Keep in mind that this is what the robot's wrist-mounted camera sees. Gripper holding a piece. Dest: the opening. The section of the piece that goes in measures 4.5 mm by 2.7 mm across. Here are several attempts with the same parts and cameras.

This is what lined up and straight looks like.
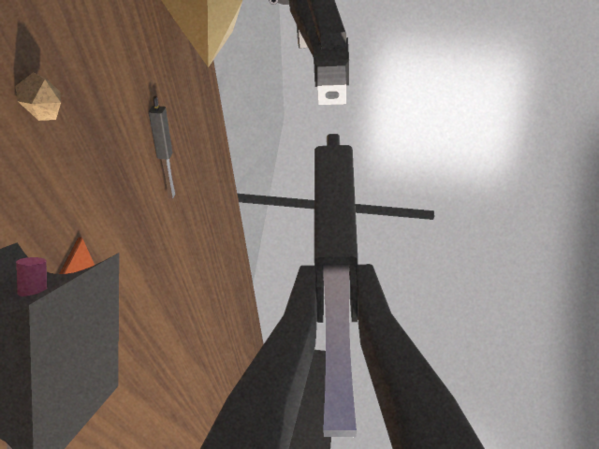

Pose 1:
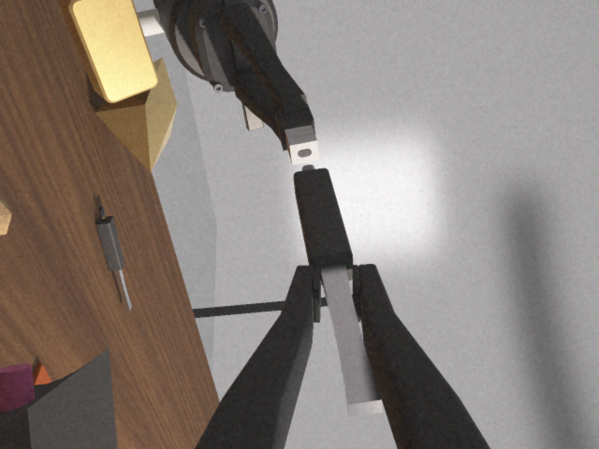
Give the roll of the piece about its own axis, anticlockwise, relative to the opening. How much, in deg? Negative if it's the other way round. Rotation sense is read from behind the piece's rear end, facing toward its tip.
-2
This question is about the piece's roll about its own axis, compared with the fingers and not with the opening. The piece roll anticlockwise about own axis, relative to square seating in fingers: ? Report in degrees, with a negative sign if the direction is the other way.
2
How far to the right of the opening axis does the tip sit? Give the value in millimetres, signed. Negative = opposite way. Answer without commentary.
-0.6
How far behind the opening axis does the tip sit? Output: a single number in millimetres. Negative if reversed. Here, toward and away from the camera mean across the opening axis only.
1.1
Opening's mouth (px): (304,153)
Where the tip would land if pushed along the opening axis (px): (304,156)
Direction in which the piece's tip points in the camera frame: [-0.11, -0.59, 0.80]

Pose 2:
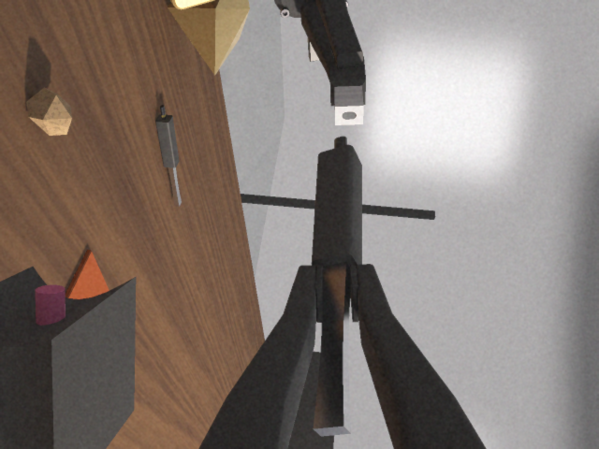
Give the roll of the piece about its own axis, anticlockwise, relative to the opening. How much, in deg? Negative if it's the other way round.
21
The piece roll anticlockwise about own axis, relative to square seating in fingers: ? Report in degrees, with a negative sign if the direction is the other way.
21
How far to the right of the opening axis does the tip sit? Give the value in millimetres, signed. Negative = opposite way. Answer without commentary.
-3.2
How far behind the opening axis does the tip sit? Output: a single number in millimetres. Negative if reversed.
-2.8
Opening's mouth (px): (349,115)
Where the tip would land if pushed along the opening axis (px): (339,109)
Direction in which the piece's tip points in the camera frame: [0.07, -0.75, 0.65]

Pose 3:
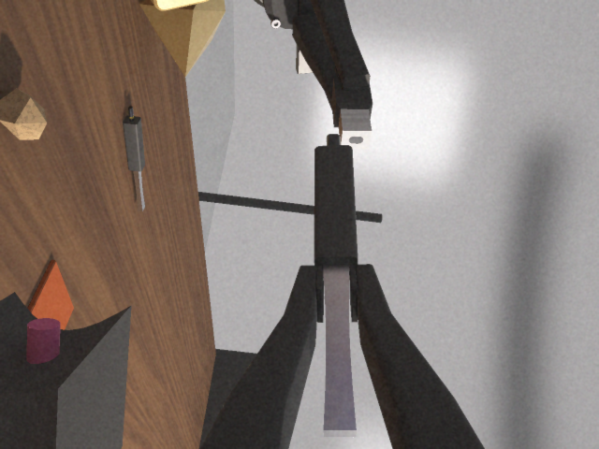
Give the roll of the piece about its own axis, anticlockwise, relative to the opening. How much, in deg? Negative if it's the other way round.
6
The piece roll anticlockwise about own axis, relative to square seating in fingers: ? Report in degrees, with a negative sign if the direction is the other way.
0
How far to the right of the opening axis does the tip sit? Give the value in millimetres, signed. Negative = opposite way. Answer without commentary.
-7.5
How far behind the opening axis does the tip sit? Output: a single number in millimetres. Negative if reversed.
-7.1
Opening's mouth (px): (356,140)
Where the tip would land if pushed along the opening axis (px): (332,127)
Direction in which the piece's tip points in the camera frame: [0.03, -0.77, 0.64]
